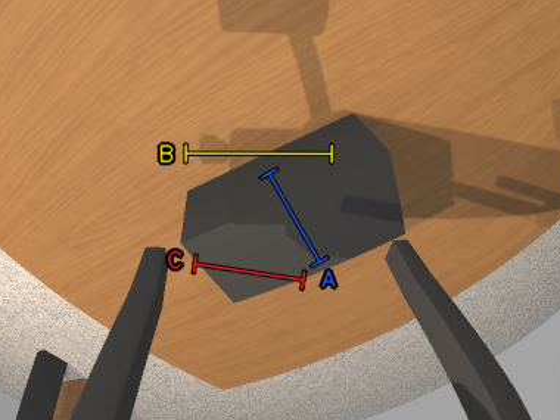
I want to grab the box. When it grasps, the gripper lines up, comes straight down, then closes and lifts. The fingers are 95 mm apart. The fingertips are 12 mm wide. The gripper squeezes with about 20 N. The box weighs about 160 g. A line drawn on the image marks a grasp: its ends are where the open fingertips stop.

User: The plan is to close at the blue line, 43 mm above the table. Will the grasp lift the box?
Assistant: Yes
